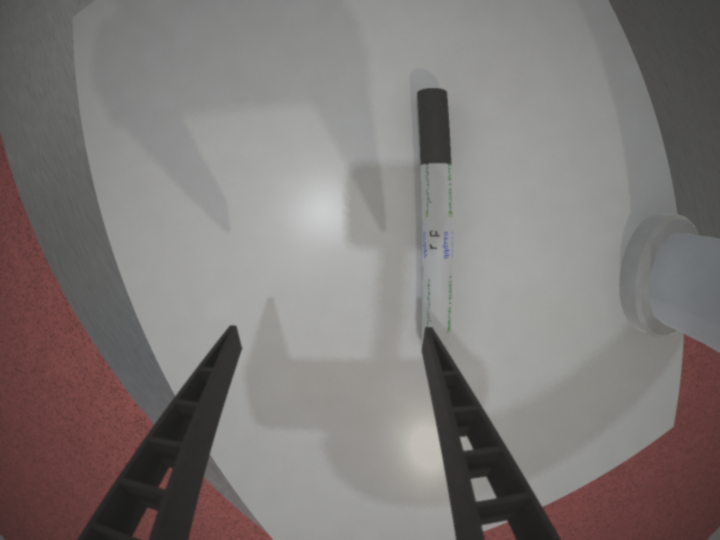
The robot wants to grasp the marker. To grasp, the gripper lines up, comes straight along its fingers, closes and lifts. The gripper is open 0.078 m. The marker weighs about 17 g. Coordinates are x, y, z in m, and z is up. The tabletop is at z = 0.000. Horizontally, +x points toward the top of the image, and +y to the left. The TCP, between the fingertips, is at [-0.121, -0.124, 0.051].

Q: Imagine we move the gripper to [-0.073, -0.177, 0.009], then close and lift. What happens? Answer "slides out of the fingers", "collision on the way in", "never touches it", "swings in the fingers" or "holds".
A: holds
